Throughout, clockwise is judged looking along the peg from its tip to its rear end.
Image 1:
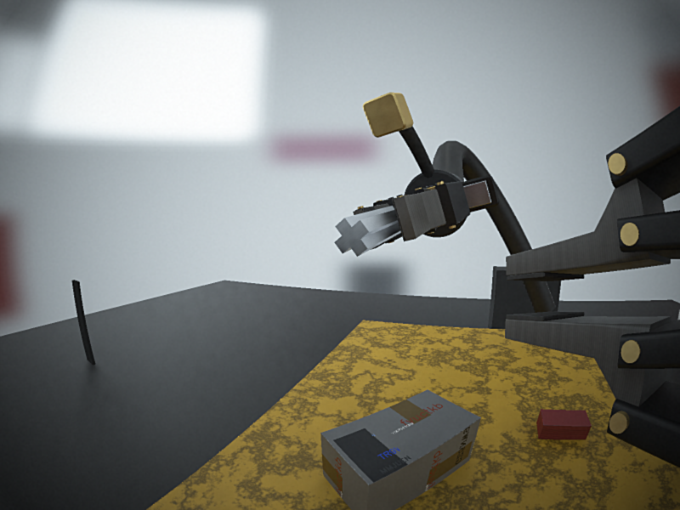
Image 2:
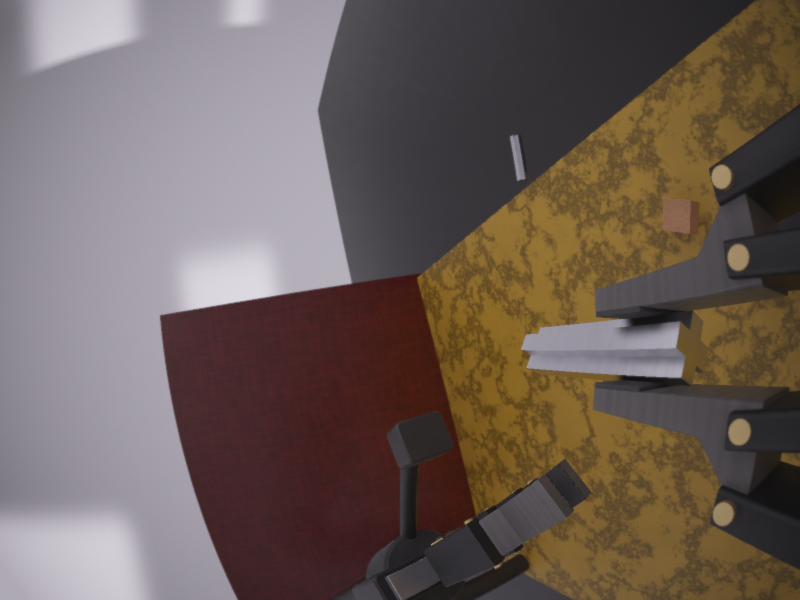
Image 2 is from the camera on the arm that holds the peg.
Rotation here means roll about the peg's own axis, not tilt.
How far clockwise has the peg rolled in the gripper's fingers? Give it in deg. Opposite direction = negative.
-22.3
